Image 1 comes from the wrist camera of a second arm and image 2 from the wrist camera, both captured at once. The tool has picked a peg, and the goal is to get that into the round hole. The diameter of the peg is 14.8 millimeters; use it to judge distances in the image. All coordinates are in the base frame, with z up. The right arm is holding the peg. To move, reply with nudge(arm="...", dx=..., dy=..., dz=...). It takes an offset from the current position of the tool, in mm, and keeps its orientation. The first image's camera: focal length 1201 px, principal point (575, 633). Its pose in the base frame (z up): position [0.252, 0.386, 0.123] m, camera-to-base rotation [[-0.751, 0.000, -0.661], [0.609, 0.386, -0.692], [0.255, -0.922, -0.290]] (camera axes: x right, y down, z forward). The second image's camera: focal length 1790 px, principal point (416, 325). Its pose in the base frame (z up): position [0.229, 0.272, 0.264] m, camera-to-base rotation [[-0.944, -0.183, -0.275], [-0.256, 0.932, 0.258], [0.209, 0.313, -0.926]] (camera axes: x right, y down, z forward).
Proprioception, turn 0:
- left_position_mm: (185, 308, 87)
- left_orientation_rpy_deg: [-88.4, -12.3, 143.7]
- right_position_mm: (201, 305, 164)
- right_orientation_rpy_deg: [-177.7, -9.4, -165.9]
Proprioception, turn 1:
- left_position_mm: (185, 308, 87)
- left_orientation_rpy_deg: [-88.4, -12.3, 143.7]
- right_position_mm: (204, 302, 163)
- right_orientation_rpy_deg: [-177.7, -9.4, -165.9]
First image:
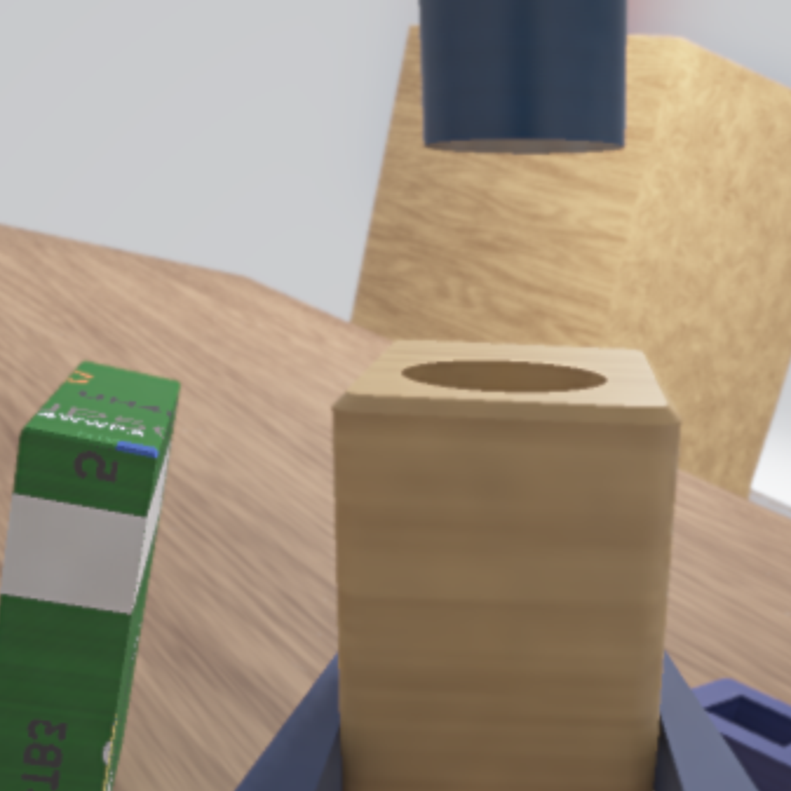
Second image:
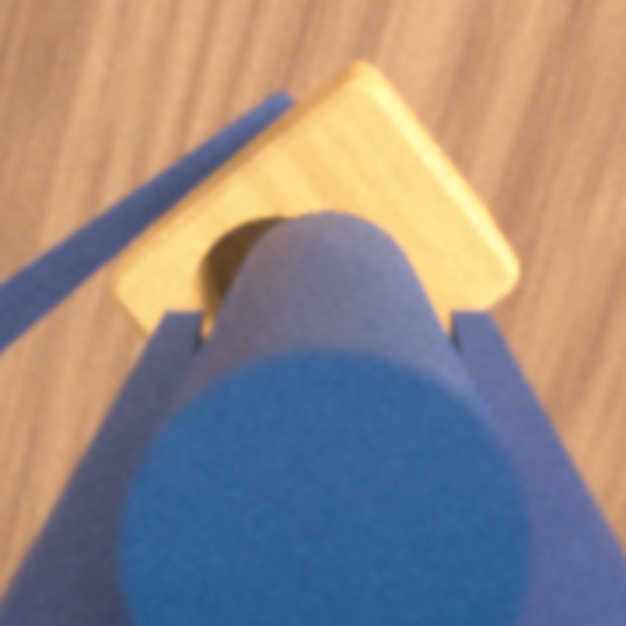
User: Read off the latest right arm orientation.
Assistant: [-177.7, -9.4, -165.9]

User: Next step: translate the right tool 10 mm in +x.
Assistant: nudge(arm="right", dx=10, dy=0, dz=0)
